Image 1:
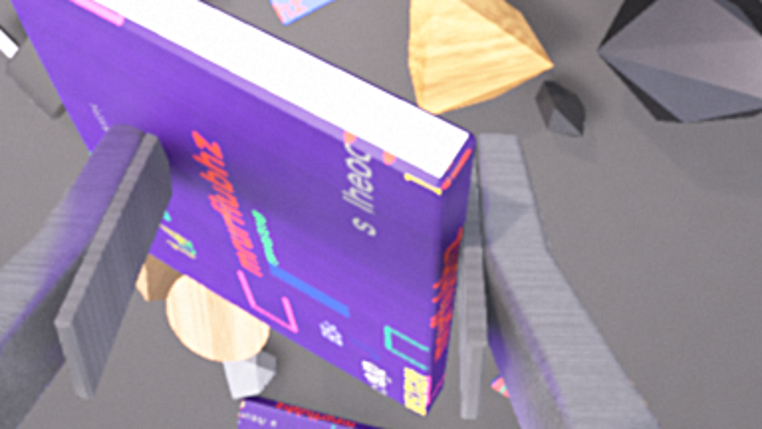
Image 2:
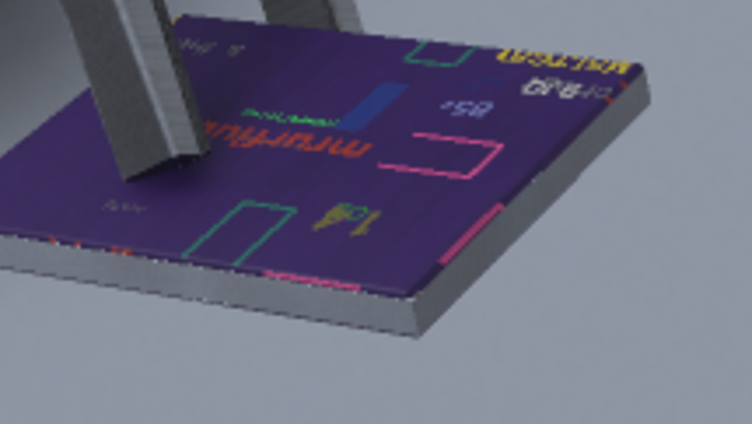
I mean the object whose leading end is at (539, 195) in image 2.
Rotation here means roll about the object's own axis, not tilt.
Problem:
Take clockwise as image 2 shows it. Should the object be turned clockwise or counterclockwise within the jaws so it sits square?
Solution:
Clockwise

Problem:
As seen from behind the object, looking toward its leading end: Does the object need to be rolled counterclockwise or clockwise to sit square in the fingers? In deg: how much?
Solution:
Counterclockwise, 28.7 degrees

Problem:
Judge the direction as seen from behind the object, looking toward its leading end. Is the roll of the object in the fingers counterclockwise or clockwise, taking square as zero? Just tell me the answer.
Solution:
Clockwise
